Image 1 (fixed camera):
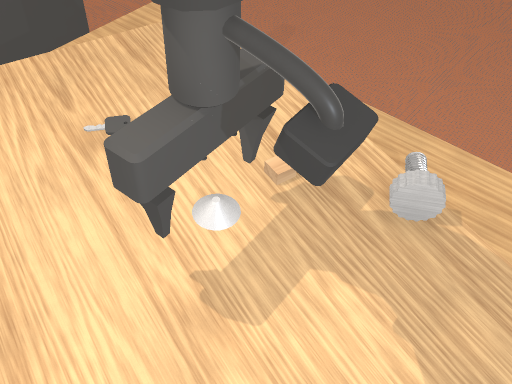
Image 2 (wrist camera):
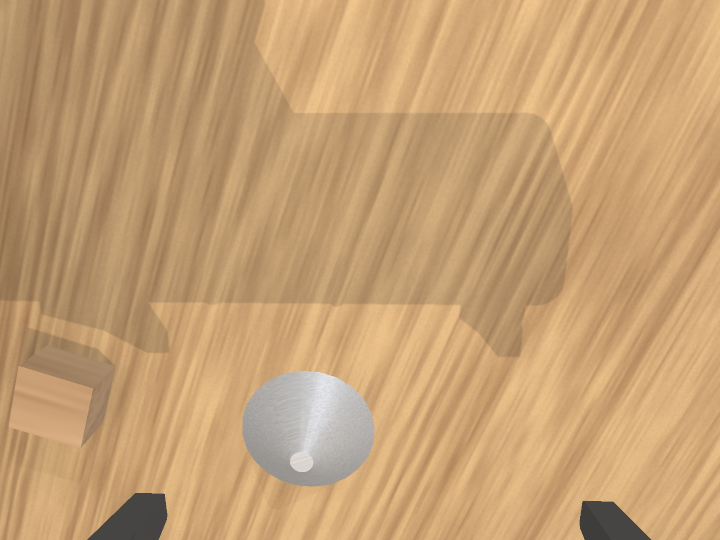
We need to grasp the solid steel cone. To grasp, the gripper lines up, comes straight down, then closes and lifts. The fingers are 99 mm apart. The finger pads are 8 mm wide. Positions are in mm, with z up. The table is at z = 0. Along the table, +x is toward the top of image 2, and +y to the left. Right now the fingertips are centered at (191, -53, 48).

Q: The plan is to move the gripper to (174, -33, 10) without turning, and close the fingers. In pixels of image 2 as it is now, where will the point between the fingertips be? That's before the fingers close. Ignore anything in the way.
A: (306, 463)

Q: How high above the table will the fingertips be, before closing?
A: 10 mm

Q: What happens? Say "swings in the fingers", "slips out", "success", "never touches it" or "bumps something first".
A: slips out

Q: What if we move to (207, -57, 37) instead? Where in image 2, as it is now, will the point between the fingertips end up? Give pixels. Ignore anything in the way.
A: (385, 424)

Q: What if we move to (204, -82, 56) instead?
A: (503, 486)

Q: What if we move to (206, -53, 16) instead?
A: (372, 382)

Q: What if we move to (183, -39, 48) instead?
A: (311, 532)

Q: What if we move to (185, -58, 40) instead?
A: (388, 502)

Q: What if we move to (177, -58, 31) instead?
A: (389, 505)
